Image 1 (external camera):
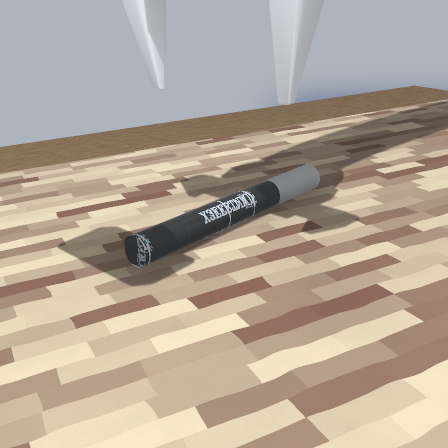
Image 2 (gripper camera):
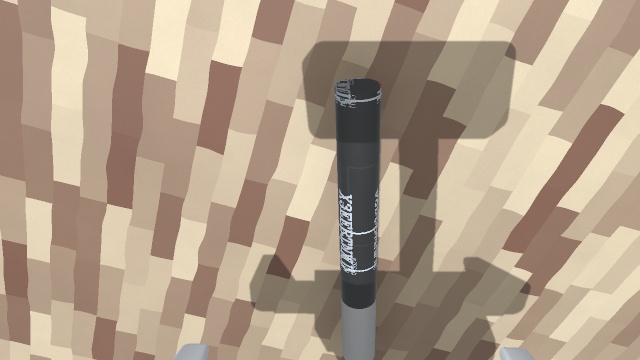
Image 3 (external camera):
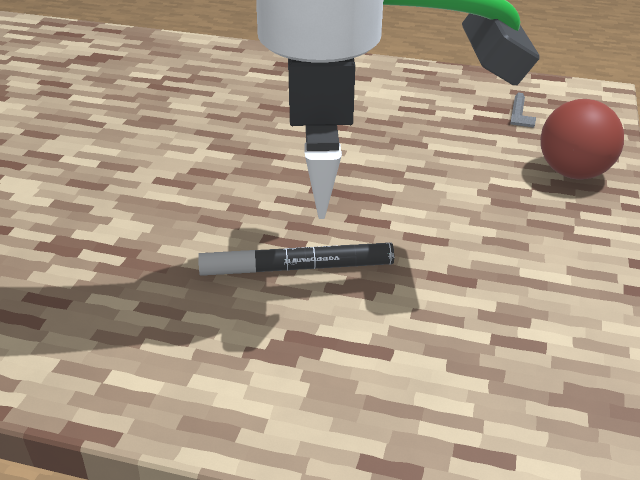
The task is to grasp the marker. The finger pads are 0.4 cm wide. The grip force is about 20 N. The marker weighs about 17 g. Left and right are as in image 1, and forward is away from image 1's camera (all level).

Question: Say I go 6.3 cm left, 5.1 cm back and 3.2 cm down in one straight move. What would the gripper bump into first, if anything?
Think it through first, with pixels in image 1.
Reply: Path of the gripper's tip: (215, 95) to (69, 198)
Height above the table: 7.3 cm to 4.1 cm
Nothing is in the way.
Answer: Nothing
